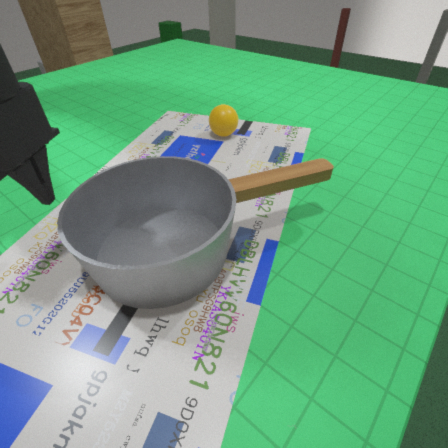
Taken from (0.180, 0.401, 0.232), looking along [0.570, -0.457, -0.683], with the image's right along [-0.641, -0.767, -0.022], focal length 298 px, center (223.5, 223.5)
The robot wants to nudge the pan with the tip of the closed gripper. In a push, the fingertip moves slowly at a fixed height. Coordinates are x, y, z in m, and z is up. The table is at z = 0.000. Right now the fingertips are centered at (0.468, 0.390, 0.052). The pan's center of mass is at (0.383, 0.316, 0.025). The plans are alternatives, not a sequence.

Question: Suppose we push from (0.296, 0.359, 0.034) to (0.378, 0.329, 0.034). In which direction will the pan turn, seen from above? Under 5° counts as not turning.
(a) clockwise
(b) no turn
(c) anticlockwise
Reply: a

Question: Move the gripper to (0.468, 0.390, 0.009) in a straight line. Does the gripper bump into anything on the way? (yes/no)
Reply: no
